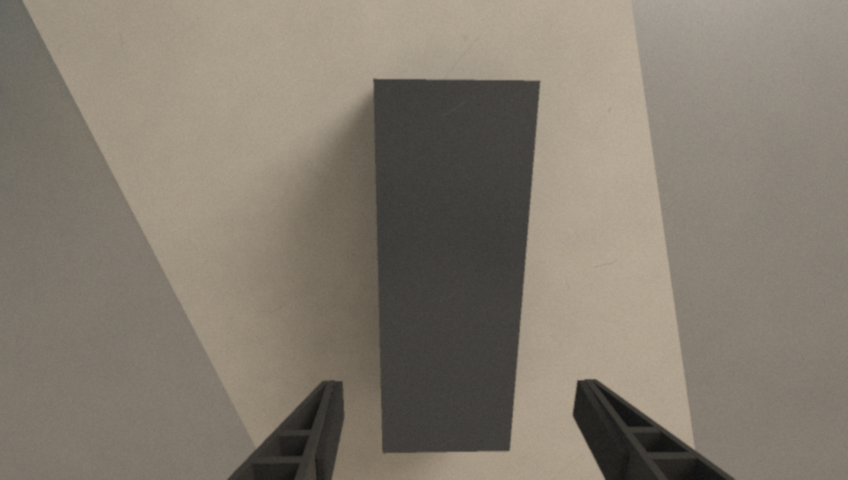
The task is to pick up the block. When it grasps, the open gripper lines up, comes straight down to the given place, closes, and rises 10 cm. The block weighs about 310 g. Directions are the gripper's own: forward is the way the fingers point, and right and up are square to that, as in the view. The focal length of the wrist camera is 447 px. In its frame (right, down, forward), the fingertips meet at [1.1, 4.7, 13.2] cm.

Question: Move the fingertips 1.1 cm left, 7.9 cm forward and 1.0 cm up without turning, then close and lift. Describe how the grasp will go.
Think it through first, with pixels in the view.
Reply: Open fingertips: [343, 269] and [492, 270]
Their height above the table: 0.9 cm
Way in: a finger hits the block at [505, 310].
Answer: A finger hits the block on the way in.
